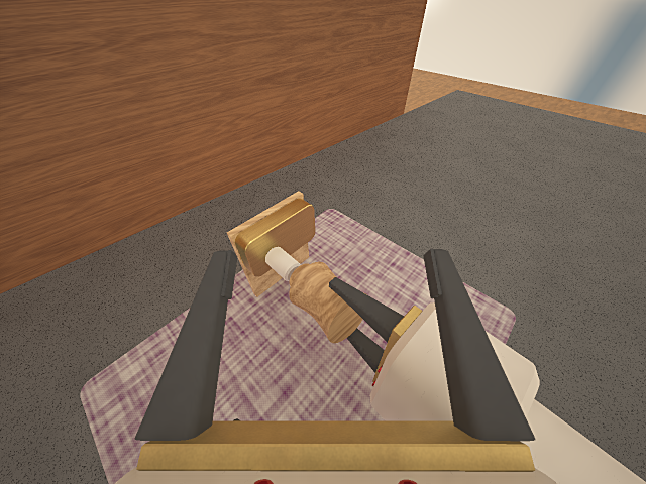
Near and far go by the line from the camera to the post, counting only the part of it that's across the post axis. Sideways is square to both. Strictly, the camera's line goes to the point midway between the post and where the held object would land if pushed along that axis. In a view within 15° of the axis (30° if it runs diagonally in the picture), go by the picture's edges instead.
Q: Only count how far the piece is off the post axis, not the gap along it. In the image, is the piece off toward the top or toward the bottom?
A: Top

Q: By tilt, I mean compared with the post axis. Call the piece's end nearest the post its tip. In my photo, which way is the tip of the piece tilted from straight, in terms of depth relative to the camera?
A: Away from the camera
